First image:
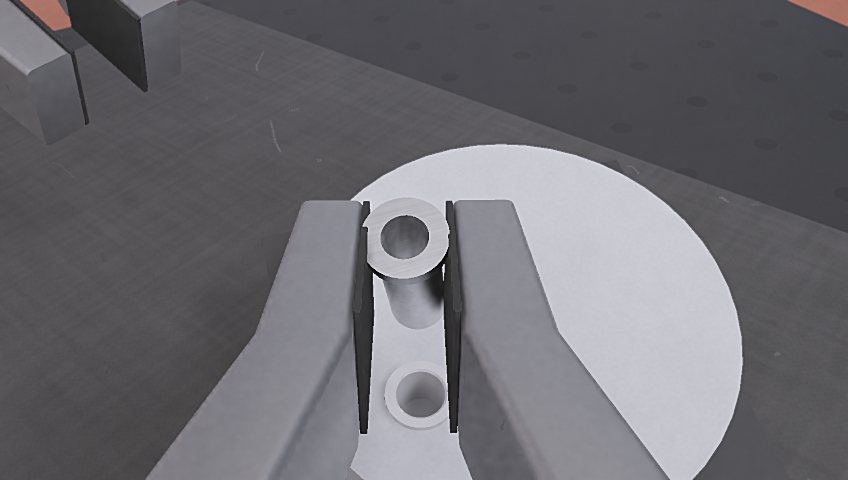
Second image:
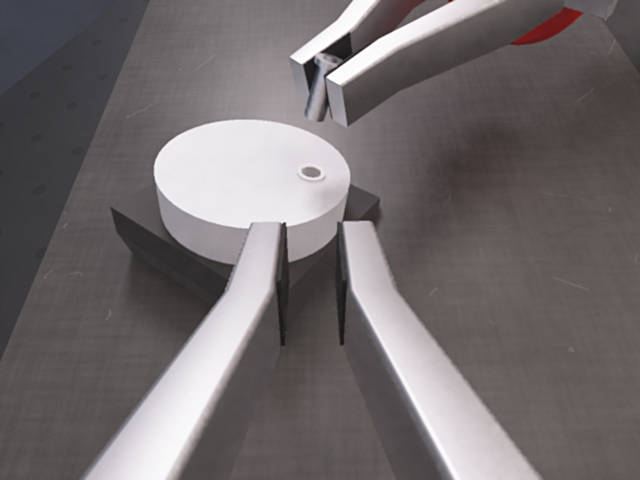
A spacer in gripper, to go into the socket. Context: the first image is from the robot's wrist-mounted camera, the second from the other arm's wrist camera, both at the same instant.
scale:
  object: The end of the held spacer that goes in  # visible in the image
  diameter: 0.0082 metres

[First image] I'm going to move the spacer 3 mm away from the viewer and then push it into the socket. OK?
Not yet. That move goes the wrong way. Swing the spacer's rear end 4° to the right and 8° away from the viewer, pivoting on its tip. Shift the spacer 3 mm toward the viewer. Then guide it straight in.
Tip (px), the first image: (418, 302)
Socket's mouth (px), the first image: (420, 393)
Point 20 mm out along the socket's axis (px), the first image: (420, 338)
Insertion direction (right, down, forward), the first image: [-0.01, 0.57, 0.82]
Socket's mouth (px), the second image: (311, 171)
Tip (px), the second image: (314, 116)
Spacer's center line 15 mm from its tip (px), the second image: (325, 78)
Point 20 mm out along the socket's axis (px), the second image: (316, 129)
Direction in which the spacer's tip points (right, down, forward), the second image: [-0.28, 0.74, 0.62]
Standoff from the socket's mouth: 26 mm
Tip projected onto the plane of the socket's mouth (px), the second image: (307, 173)
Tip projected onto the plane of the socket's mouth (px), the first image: (418, 378)
